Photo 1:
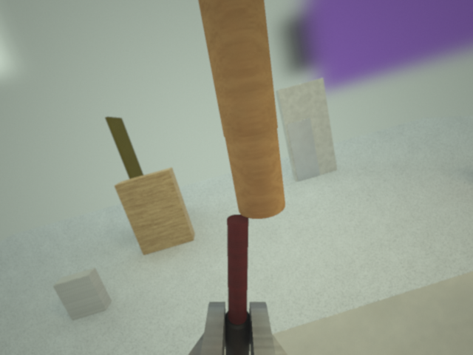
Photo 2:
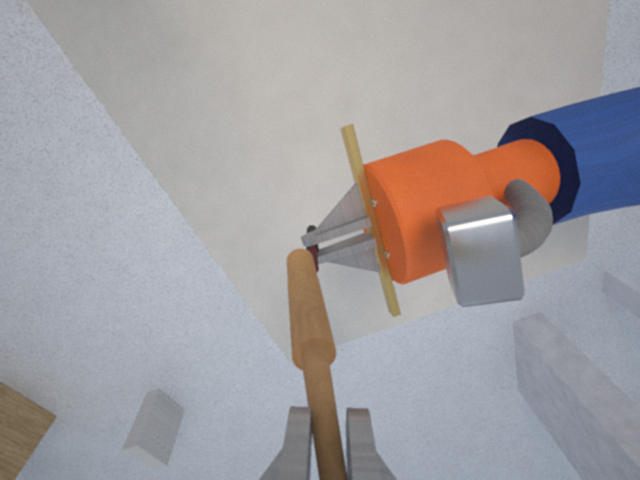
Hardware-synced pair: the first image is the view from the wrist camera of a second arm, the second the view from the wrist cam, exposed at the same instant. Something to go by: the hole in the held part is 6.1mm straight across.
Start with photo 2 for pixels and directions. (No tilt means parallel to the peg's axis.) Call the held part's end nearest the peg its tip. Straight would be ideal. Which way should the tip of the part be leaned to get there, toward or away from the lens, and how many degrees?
Away from the lens, 8.3°
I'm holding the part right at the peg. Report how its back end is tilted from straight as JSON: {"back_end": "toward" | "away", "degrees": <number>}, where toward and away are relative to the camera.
{"back_end": "away", "degrees": 8.3}
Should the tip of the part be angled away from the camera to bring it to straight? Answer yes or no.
yes
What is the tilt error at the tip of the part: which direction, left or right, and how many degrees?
Left, 6.0°
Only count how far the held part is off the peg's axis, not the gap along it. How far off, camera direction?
5.0 mm too close to the camera.
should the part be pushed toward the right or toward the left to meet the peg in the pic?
toward the right
